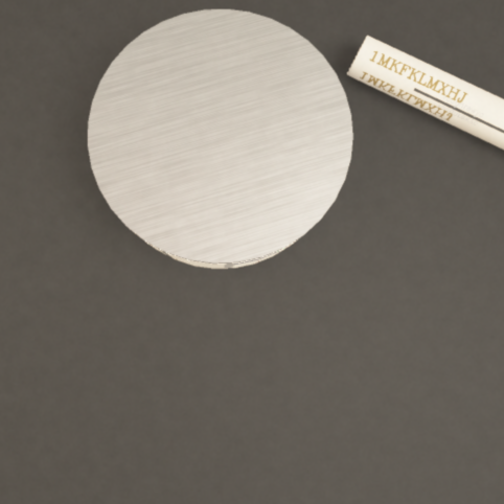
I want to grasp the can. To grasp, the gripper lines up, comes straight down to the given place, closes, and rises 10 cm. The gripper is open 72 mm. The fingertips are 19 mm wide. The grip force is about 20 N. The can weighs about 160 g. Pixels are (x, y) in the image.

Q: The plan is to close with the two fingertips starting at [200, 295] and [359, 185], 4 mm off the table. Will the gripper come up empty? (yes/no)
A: yes
